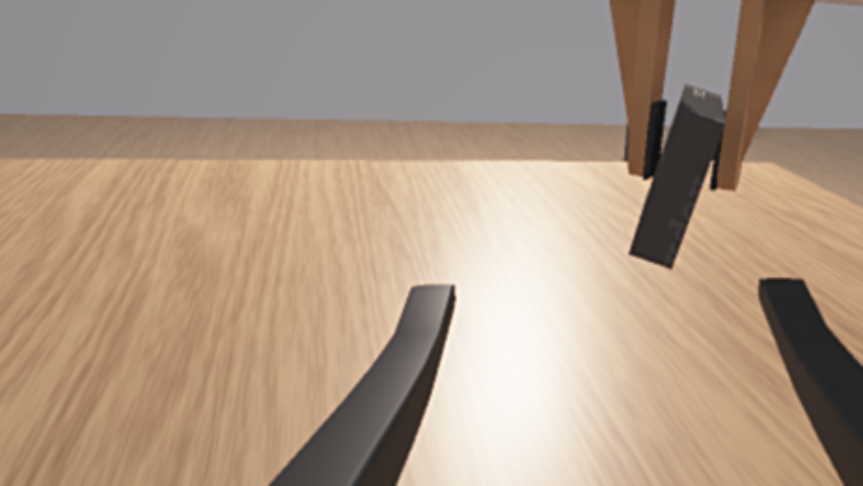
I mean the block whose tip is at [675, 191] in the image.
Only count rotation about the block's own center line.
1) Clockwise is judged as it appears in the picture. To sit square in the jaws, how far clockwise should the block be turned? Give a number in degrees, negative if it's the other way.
-12
